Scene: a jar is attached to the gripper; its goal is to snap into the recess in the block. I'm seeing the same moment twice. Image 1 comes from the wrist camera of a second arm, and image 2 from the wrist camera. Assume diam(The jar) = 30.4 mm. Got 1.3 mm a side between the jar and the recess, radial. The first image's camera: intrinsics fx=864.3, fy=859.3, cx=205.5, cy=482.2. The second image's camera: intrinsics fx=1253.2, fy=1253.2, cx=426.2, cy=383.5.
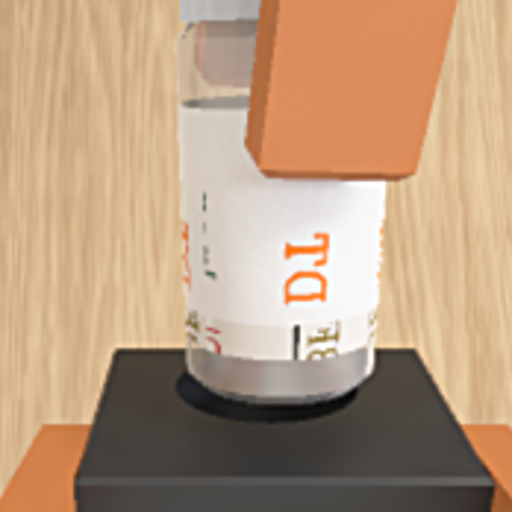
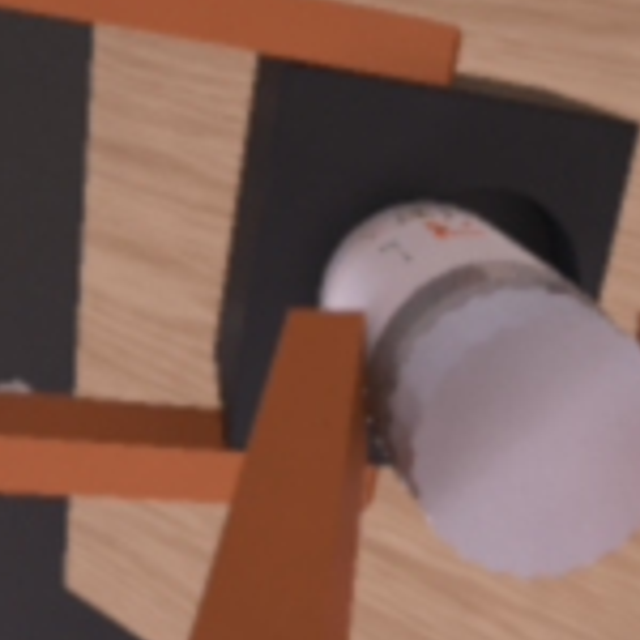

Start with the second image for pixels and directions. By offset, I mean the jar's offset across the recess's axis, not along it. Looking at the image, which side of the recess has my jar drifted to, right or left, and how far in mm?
Left, 10.9 mm

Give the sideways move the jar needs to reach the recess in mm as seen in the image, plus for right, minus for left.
+10.9 mm
